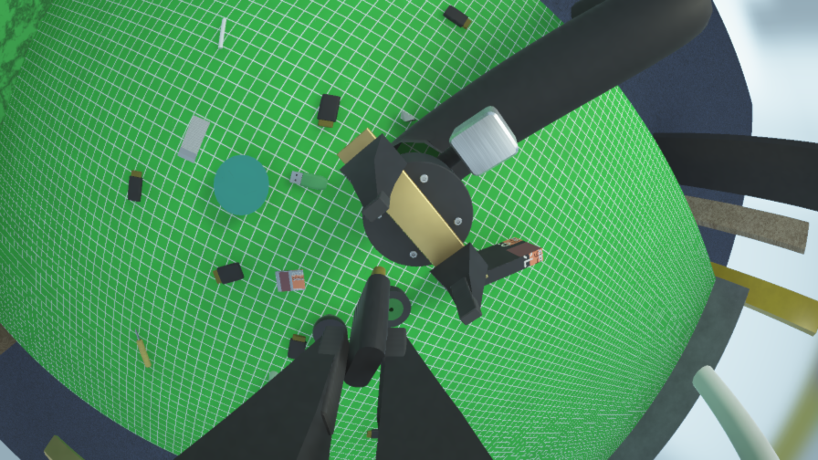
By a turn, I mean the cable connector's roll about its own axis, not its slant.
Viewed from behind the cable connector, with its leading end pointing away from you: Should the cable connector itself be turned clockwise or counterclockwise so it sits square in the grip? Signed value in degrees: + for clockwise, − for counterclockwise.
-22
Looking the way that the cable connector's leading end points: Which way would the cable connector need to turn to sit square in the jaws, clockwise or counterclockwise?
counterclockwise
